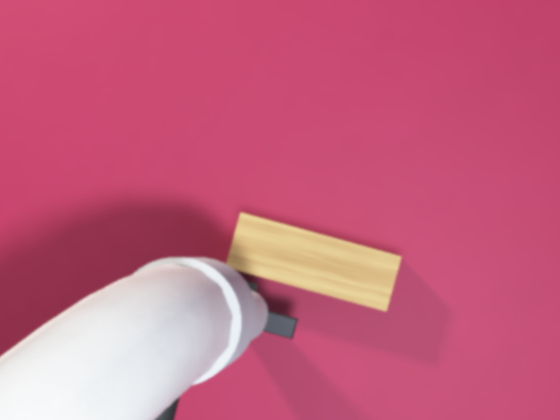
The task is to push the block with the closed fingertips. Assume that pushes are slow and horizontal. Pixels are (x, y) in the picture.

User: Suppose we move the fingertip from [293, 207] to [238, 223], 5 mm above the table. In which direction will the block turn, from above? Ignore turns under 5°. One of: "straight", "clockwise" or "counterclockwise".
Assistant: counterclockwise
